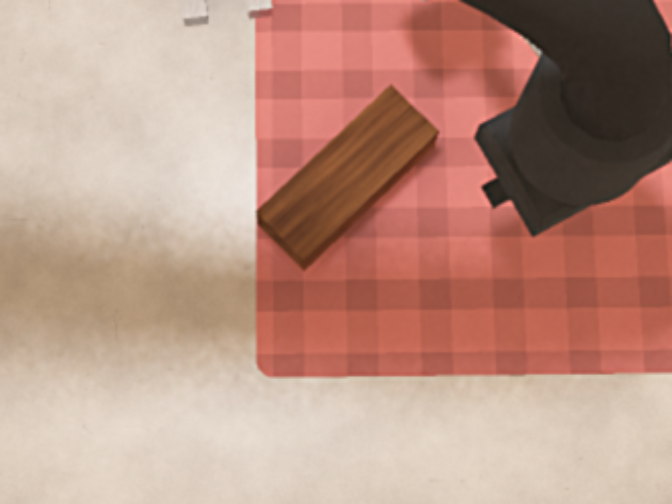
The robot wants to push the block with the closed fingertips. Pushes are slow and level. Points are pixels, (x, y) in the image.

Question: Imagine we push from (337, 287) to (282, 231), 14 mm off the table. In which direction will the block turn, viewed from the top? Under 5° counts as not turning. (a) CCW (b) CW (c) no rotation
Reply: b
